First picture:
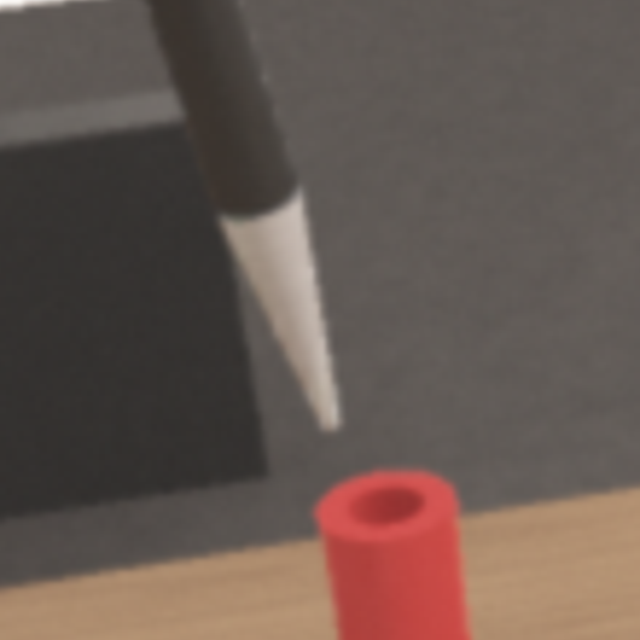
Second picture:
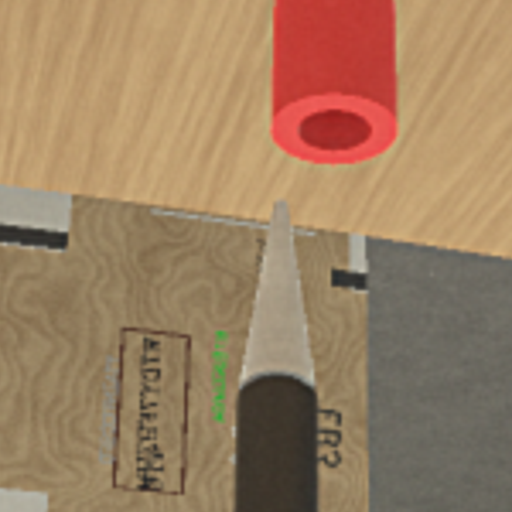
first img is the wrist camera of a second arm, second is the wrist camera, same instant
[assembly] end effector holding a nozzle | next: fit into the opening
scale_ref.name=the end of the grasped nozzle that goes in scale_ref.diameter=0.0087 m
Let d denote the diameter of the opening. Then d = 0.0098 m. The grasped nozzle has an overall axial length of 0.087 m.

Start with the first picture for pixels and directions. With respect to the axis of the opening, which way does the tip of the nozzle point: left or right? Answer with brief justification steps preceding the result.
Tip at (331, 425)
30 mm back along its center line: (250, 177)
If it were straight, that would be at (292, 164)
The difference has a component of 42.6 px left
At about 9.74 px/mm, that's 42.6 / 9.74 = 4.4 mm
Its tail end leans asin(4.4 / 30) = 8° that way, so its tip points right
So: Right
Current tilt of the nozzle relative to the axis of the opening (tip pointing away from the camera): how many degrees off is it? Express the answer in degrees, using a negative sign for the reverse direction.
2
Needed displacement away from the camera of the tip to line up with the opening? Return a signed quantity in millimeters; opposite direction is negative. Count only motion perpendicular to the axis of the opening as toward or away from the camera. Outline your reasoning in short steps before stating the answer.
The first picture: tip at (331, 425), opening at (386, 505)
The second picture: tip at (280, 204), opening at (334, 130)
Let g be the gap along the axis, d the offset away from the first picture's camera, and s the offset to the right in the first picture
s ≈ -5.0 mm
In the first picture it looks 9.7 mm out along the axis: 0.88 g + 0.48 d + 0.01 s = 9.7
In the second picture it looks -6.5 mm across the axis (right is positive): 0.95 d - 0.32 s = -6.5
Solving: g = 15.7 mm, d = -8.5 mm
So: 8.5
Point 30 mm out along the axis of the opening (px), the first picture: (354, 271)
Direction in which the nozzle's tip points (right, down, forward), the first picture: [0.23, 0.78, 0.58]
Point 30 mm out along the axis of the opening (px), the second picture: (334, 336)
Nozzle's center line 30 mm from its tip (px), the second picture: (277, 413)
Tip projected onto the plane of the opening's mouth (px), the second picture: (283, 98)
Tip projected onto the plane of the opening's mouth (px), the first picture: (349, 546)
